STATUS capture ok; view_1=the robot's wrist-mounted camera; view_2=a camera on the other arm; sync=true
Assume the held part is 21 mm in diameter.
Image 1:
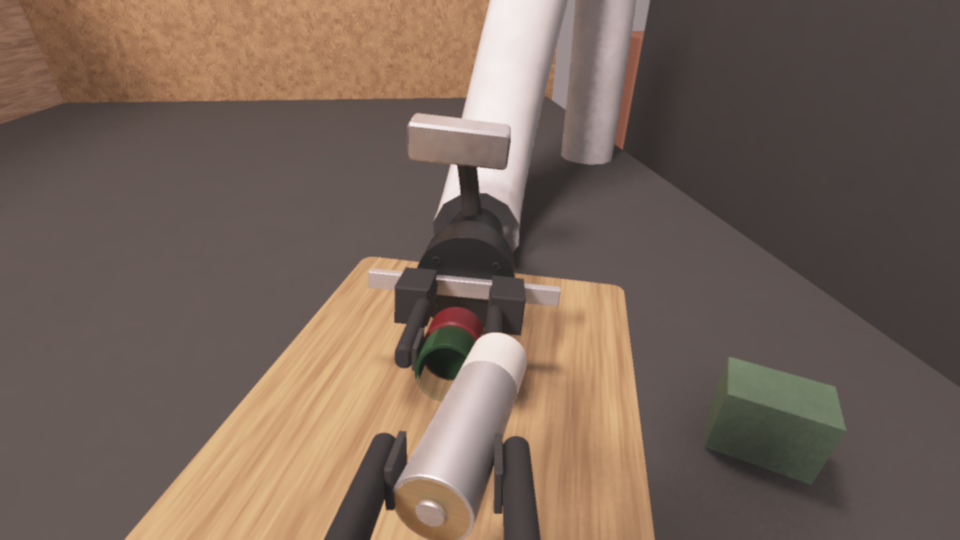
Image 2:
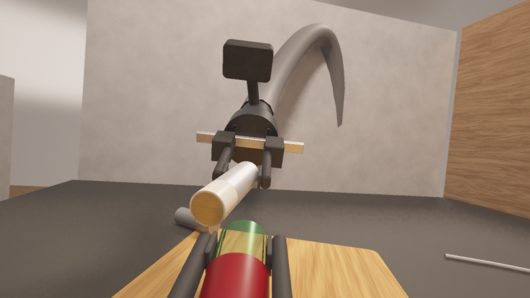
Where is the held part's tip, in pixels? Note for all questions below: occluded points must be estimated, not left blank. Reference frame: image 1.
(499,357)

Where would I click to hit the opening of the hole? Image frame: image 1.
(445,373)

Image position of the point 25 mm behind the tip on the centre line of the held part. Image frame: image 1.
(481,397)

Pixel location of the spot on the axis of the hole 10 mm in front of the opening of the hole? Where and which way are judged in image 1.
(442,384)

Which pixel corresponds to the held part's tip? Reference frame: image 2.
(206,209)

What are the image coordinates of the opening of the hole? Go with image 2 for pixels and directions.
(243,238)

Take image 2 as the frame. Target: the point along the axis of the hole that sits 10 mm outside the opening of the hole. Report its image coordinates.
(245,225)

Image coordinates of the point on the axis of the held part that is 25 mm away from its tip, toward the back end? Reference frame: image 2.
(225,193)

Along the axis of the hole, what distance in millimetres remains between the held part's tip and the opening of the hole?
8 mm

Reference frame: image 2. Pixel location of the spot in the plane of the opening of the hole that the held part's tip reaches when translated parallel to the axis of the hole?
(203,218)

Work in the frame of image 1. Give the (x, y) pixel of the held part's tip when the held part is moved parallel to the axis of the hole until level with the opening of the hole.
(499,350)

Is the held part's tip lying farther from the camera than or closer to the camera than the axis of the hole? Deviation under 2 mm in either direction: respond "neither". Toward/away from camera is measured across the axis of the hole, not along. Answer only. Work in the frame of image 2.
Closer

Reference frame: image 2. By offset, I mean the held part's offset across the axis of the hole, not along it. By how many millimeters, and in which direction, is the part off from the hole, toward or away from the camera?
7 mm toward the camera

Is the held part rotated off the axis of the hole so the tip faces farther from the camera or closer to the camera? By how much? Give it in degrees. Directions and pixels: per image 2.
8 degrees closer

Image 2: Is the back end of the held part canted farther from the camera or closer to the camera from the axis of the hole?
Farther

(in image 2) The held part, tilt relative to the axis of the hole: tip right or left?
Left

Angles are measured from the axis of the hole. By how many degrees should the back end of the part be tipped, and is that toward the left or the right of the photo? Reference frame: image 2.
15°, toward the left.
